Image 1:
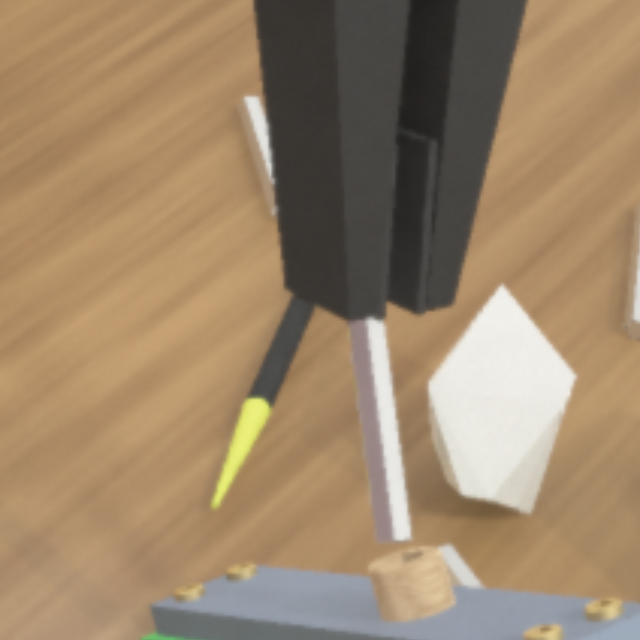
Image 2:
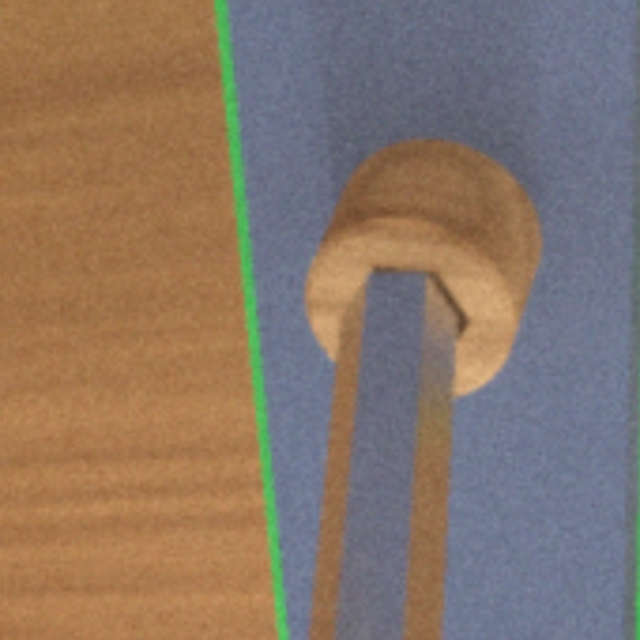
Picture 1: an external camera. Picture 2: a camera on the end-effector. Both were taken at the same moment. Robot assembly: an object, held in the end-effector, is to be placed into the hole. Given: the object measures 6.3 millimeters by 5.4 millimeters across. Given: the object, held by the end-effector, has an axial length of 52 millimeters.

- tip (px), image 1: [393, 541]
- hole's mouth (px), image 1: [403, 557]
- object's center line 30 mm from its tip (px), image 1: [369, 352]
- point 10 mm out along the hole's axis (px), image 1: [387, 496]
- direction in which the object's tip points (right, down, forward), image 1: [0.12, 0.99, -0.04]
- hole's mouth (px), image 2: [408, 316]
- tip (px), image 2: [399, 313]
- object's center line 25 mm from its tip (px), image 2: [377, 611]
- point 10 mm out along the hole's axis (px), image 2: [368, 423]
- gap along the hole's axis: 2.5 mm
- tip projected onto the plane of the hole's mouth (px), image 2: [409, 286]
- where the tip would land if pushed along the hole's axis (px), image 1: [397, 556]
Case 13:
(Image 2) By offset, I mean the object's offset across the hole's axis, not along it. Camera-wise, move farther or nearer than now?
Farther
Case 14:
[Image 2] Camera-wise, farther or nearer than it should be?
Nearer
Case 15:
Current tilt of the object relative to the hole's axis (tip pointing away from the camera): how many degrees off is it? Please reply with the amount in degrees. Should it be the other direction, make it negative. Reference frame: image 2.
4
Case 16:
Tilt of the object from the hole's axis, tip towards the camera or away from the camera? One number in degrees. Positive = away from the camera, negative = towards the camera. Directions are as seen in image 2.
4
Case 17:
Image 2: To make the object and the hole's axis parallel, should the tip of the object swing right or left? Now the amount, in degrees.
right, 9°
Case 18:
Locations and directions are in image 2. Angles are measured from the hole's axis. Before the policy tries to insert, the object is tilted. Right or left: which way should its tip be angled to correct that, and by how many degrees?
Right, 9 degrees
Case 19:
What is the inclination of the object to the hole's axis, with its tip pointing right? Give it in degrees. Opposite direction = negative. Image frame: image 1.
-8
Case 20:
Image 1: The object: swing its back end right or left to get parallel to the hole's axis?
left
